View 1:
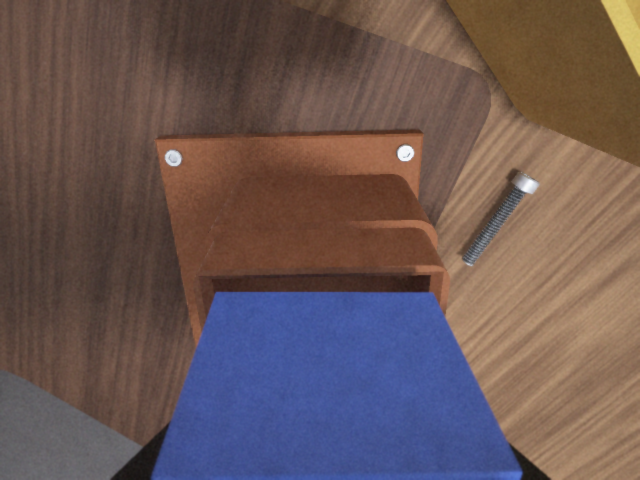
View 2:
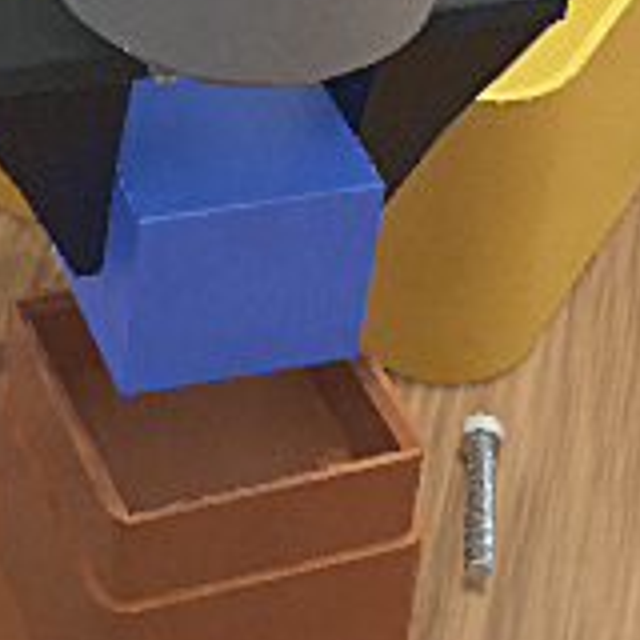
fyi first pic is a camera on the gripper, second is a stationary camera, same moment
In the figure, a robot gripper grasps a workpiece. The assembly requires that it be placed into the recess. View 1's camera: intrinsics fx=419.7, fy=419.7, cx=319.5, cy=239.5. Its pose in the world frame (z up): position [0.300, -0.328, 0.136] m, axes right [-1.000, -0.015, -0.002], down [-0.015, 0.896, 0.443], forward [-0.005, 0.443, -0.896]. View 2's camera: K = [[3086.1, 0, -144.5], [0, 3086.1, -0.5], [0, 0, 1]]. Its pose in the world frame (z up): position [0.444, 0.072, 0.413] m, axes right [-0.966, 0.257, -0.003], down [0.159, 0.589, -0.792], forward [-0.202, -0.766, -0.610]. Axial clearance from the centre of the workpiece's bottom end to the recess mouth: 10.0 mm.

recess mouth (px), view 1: (323, 367)
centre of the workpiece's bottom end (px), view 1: (322, 373)
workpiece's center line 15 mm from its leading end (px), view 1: (326, 437)
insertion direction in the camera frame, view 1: [0.00, -0.44, 0.90]
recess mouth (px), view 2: (211, 372)
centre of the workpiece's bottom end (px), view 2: (197, 295)
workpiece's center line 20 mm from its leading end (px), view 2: (209, 200)
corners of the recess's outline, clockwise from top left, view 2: (28, 307), (286, 251), (404, 441), (129, 505)
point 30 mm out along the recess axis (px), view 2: (224, 233)
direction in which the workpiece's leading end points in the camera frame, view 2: [-0.03, 0.80, 0.60]
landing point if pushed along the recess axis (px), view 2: (193, 340)
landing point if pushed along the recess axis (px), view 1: (322, 340)

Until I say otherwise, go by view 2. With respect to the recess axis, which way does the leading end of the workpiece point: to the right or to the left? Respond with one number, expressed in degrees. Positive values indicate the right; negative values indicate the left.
-2

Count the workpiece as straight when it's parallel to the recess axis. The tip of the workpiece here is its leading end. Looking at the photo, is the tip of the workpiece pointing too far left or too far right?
It's pointing too far left.

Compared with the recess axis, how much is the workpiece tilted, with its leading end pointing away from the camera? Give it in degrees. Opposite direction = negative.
-1

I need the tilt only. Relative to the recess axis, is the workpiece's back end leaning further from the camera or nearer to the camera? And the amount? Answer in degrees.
1° further

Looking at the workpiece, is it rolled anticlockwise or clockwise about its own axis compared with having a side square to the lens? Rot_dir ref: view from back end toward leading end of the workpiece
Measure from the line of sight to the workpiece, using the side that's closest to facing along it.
anticlockwise

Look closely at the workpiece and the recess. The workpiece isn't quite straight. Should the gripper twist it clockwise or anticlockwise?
anticlockwise

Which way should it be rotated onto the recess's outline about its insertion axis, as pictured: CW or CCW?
CCW

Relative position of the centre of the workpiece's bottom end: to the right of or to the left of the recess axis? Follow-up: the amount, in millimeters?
3.4 mm left

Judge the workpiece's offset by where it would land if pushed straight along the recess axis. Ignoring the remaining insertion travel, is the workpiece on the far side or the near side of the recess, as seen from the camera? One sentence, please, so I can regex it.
It is on the far side.
